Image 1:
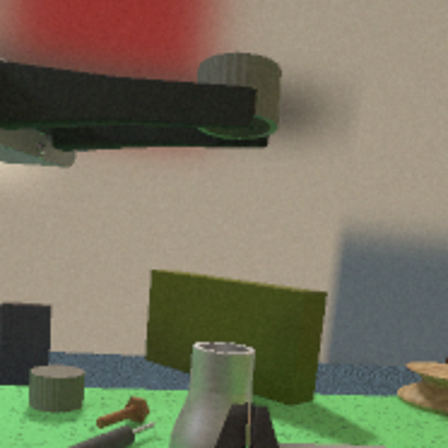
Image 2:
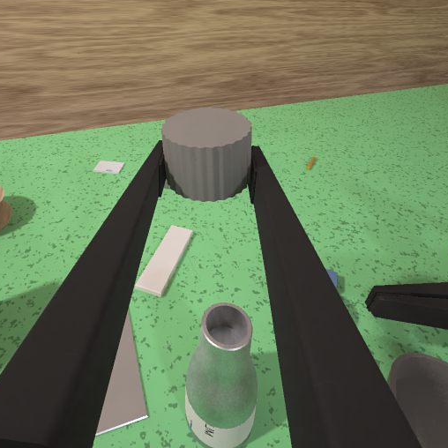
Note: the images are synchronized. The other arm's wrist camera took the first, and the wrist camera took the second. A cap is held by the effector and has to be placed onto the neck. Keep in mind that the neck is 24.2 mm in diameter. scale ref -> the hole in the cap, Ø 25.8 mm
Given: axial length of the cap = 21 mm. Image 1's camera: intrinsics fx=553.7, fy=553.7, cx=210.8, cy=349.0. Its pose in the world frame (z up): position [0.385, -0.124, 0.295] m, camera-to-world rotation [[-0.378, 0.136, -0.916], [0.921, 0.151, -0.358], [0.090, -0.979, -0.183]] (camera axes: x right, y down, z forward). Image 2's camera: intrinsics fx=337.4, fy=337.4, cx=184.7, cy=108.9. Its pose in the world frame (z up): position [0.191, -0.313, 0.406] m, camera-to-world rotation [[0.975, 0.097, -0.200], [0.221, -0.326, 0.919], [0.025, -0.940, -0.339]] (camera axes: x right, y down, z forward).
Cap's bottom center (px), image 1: [237, 126]
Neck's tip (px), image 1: [224, 347]
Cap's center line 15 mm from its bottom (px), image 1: [238, 86]
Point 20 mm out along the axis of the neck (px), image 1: [229, 295]
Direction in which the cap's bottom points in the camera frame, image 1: [-0.04, 1.00, 0.09]
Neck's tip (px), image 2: [226, 324]
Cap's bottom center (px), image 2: [208, 174]
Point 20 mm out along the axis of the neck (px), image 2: [229, 292]
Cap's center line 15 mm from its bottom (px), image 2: [206, 139]
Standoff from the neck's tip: 83 mm
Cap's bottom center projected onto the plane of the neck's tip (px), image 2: [199, 333]
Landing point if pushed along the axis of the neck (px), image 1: [217, 340]
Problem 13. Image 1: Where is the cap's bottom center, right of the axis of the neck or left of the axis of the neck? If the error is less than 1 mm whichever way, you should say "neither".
Left
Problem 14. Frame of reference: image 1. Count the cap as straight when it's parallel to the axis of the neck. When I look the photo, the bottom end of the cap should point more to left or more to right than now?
left
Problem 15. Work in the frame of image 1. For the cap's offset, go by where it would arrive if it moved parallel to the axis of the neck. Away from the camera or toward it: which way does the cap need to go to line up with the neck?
toward
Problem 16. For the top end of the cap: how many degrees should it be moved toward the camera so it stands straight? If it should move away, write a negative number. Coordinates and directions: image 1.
+6°
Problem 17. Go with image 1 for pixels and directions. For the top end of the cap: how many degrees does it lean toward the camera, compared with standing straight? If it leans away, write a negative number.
-6°
